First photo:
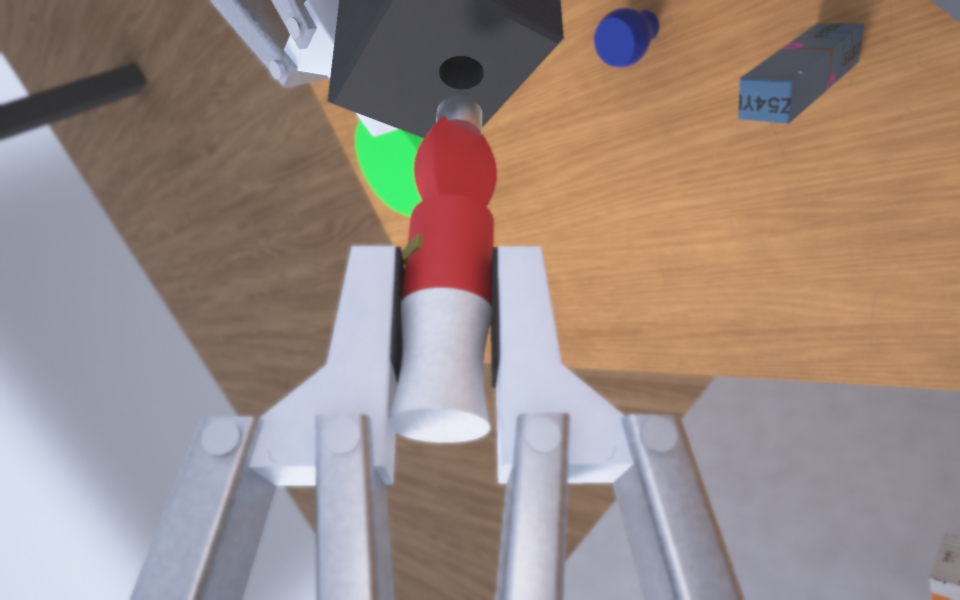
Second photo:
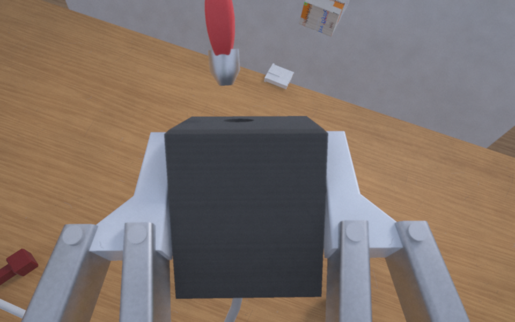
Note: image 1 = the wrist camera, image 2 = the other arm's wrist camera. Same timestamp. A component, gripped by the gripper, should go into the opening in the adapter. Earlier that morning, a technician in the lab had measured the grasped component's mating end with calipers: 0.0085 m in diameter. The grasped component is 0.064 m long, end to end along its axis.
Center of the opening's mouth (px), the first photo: [461, 73]
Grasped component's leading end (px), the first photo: [460, 98]
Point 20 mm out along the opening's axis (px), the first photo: [461, 153]
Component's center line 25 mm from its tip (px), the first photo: [453, 204]
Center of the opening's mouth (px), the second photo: [238, 120]
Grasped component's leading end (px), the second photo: [226, 85]
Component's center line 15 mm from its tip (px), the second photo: [221, 28]
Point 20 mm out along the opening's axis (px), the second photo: [237, 49]
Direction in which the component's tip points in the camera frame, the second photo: [0.05, 0.95, 0.31]
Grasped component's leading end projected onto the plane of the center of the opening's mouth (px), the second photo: [227, 121]
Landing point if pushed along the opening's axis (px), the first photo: [460, 58]
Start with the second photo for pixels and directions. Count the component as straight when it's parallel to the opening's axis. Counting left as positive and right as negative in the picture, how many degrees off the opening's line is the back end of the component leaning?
3°
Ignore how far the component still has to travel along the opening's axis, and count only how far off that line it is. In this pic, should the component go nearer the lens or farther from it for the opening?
Farther
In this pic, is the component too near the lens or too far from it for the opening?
Too near
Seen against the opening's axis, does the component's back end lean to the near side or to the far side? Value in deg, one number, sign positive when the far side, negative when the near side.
-4
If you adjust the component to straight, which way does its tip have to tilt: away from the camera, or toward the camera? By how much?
Toward the camera, 4 degrees
